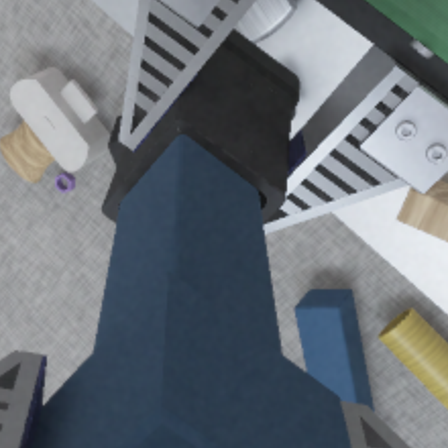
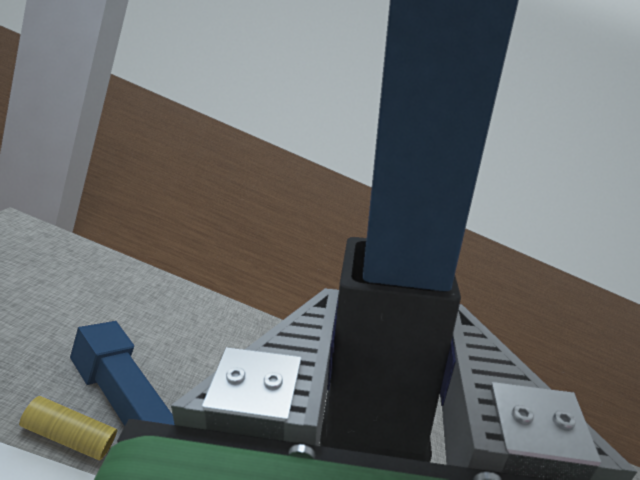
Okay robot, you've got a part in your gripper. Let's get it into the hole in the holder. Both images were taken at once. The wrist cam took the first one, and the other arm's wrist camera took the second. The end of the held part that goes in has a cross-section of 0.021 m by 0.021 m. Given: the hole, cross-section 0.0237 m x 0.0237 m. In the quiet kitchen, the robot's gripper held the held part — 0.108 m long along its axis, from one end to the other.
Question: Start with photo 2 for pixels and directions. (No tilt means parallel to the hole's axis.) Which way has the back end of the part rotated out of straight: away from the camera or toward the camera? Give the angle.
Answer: Toward the camera, 8.6°

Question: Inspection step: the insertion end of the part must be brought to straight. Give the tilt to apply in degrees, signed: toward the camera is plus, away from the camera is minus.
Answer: 8.6°

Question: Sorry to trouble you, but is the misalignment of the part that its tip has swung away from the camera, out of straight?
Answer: Yes

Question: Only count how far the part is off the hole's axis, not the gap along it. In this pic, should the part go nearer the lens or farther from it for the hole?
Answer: Farther

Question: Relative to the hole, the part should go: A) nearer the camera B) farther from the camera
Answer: B

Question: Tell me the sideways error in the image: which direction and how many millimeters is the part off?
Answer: Right, 2.0 mm
